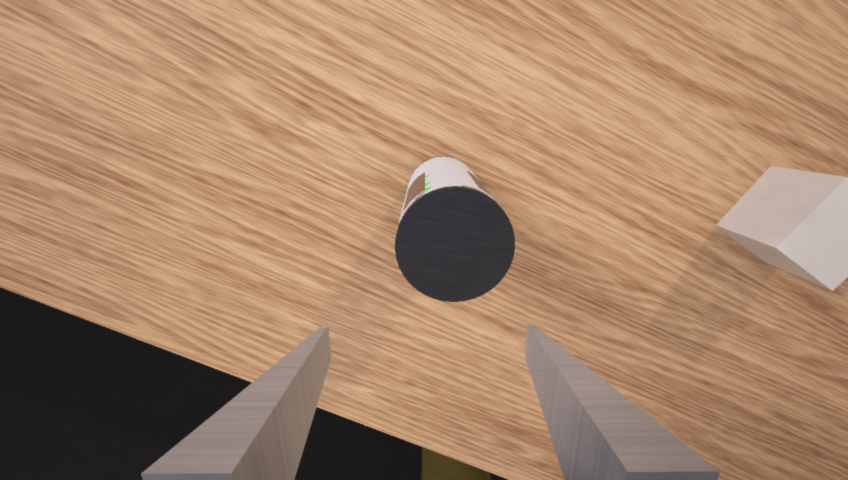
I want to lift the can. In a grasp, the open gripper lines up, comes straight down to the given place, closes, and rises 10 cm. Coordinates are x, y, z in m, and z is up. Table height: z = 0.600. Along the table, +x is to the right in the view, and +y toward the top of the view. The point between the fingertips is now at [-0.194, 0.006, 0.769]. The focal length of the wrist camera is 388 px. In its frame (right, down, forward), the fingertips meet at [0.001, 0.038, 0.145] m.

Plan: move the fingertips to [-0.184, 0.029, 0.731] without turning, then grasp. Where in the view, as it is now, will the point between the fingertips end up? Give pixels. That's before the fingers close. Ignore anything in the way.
[450, 248]

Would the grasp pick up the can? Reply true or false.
true

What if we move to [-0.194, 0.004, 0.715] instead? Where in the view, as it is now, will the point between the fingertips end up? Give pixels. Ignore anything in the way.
[427, 284]

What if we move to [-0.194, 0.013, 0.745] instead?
[427, 295]

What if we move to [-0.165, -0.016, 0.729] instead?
[485, 334]

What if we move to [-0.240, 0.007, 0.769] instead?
[305, 339]

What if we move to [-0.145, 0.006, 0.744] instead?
[539, 308]

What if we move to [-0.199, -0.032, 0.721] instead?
[418, 353]

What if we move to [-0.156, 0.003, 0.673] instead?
[489, 259]
